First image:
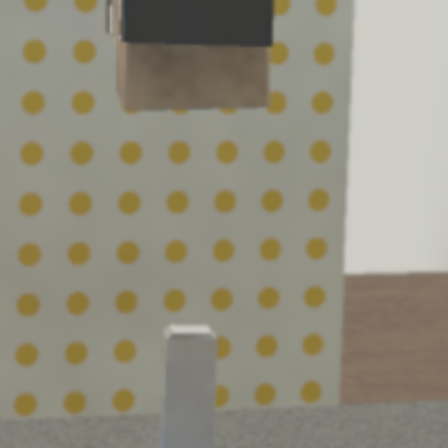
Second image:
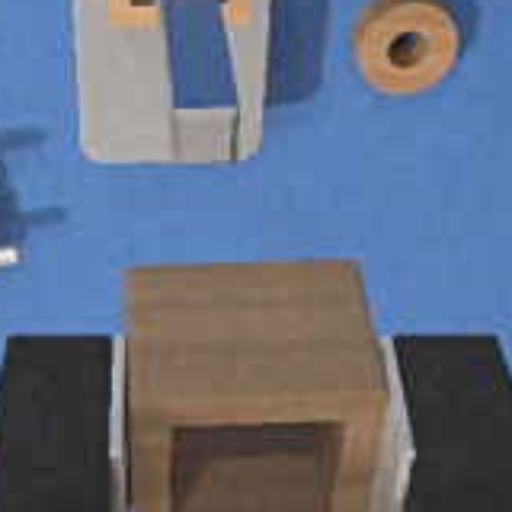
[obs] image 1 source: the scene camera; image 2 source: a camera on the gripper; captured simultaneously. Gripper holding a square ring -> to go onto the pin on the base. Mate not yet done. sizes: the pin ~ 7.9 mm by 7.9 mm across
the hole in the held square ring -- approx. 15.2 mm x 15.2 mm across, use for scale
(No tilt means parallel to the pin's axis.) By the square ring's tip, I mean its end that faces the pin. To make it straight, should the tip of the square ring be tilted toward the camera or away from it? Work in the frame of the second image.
The tip should be tilted 3° away from the camera.
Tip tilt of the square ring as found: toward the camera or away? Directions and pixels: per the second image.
As found, the tip is tilted 3° toward the camera.
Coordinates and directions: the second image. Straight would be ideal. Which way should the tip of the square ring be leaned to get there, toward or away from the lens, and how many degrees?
Away from the lens, 3°
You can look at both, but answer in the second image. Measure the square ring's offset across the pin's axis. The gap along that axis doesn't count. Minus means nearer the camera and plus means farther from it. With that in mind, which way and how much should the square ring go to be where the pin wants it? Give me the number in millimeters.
-0.8 mm
